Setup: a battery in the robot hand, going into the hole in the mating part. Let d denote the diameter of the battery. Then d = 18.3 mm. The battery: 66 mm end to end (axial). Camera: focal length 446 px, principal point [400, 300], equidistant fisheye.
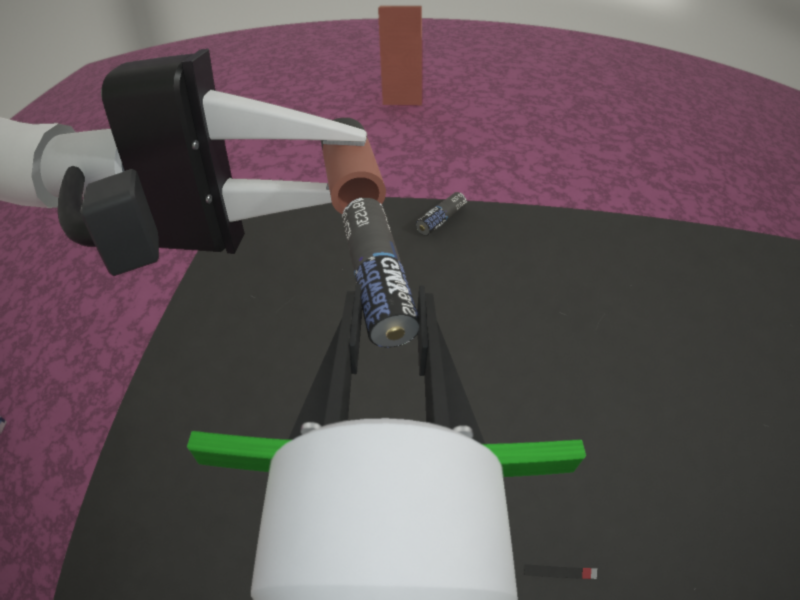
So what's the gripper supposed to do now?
It's lined up and straight, so push it straight in.
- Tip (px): [363, 214]
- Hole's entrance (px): [358, 195]
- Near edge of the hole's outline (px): [354, 178]
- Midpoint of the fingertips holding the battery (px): [389, 299]
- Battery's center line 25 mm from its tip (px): [373, 252]
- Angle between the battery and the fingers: 14.6°
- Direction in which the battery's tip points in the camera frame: [-0.22, -0.74, 0.64]
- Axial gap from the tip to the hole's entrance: 1.5 cm
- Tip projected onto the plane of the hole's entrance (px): [358, 195]
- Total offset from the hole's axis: 0.0 cm
